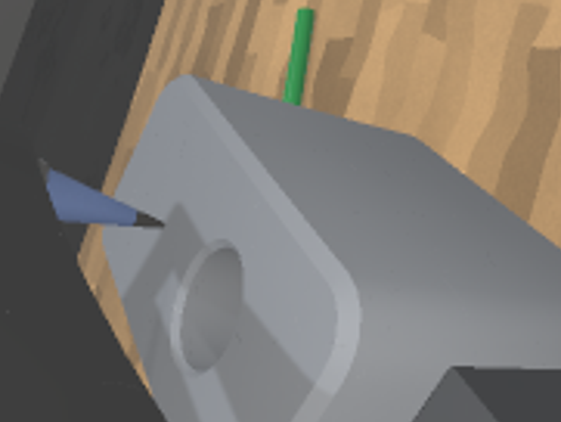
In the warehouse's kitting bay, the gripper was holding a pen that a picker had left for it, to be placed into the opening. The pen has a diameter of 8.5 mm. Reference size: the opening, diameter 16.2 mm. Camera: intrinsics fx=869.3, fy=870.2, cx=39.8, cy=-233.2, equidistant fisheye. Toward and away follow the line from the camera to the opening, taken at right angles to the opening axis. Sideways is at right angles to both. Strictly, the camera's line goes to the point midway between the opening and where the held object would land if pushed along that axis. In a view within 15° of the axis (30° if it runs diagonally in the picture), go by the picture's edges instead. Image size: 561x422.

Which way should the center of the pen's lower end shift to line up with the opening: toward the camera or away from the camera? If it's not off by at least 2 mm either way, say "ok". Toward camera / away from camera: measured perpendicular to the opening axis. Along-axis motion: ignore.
toward
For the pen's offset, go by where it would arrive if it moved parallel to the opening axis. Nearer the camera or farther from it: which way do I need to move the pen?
Nearer the camera.
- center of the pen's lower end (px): (163, 225)
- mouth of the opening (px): (204, 307)
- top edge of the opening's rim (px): (221, 246)
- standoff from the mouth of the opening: 2.4 mm
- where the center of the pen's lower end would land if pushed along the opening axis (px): (179, 229)
